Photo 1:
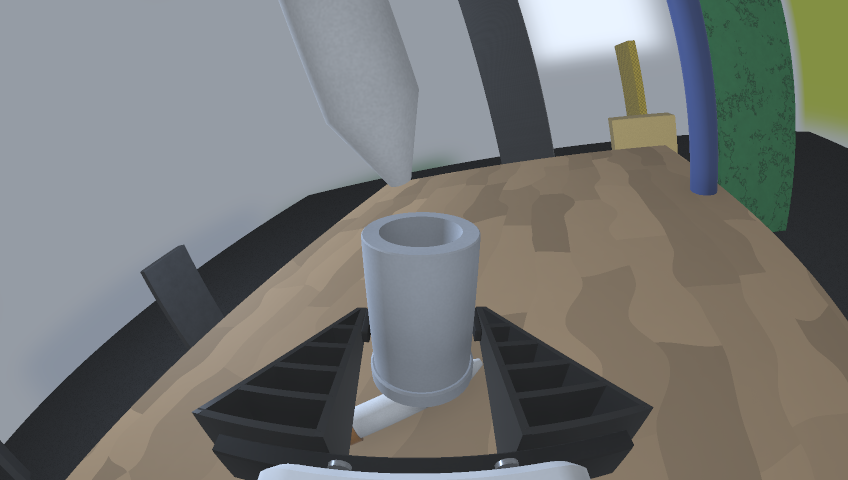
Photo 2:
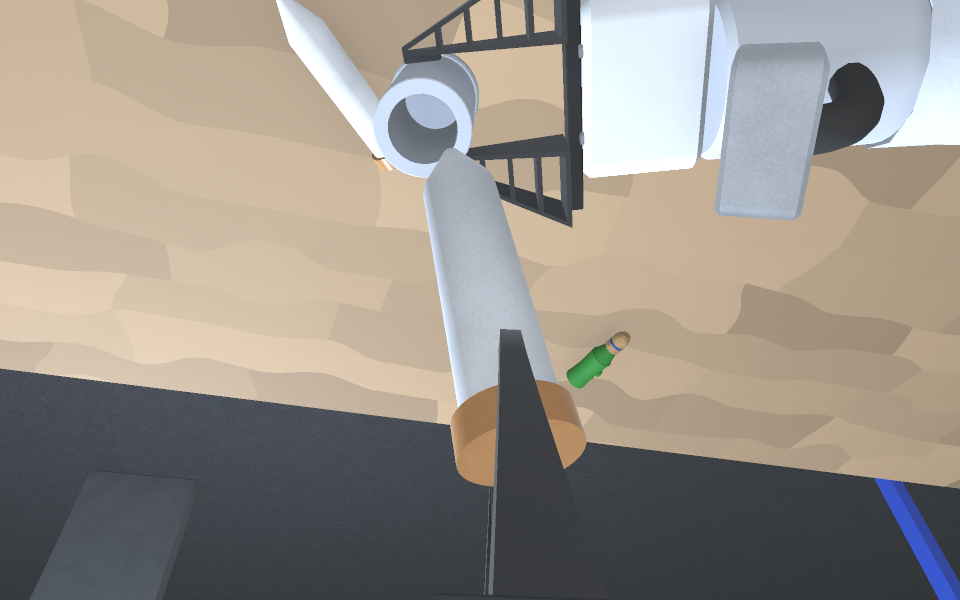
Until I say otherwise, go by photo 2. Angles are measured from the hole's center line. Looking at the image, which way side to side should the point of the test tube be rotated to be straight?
Right

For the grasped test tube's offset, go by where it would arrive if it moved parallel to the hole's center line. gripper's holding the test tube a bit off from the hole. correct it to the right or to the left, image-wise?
to the left

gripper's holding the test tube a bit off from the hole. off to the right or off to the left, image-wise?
to the right

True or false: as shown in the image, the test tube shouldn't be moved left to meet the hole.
False

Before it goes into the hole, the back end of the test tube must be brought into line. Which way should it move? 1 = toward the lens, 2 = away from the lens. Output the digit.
1

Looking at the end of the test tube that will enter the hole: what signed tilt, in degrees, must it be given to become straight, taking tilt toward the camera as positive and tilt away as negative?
-13°
